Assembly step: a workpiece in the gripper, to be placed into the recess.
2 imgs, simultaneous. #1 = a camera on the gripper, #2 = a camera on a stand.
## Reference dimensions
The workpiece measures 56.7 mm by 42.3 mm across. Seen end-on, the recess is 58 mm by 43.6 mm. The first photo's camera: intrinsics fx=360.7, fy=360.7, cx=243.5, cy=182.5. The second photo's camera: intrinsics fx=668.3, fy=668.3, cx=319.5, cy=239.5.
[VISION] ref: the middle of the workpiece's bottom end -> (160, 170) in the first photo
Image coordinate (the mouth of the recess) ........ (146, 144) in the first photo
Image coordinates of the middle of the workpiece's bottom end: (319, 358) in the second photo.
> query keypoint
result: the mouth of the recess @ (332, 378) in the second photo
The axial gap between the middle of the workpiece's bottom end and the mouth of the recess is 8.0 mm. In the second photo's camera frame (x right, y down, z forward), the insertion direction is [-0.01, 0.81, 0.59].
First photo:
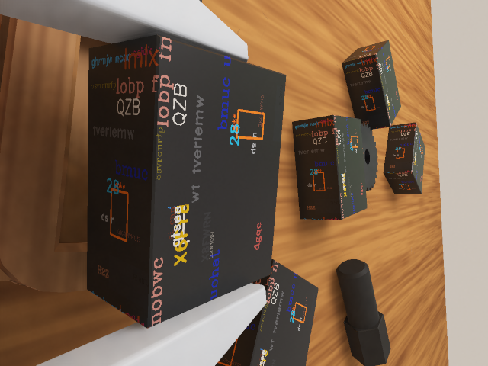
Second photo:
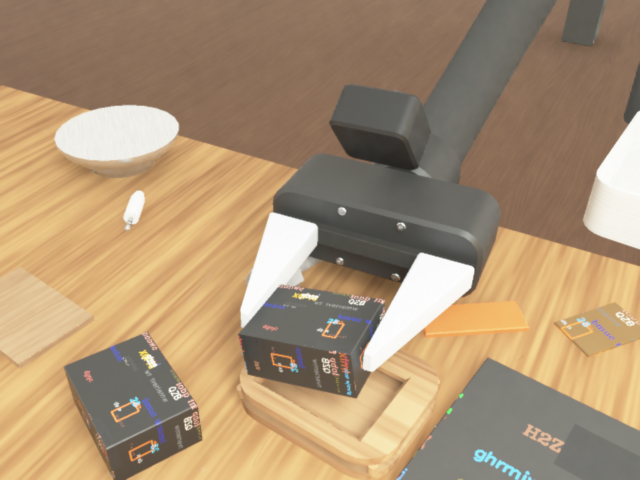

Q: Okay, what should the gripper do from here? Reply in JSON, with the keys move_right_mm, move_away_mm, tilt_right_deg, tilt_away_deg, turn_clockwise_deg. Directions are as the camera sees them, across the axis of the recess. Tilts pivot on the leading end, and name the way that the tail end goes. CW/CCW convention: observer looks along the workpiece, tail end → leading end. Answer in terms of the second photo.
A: {"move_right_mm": 6.8, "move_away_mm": -5.2, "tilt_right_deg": 8, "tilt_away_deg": -6, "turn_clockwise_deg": 11}
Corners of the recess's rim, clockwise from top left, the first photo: (86, 18), (202, 77), (193, 242), (63, 243)
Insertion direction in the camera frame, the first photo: [-0.79, 0.04, 0.61]
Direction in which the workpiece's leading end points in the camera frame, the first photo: [-0.77, -0.13, 0.63]
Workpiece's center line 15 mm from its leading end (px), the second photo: (315, 333)
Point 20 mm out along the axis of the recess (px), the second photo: (333, 349)
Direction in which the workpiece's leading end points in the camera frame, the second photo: [0.13, 0.86, 0.49]
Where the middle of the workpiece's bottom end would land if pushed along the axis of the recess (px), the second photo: (318, 369)
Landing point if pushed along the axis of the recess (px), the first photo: (142, 172)
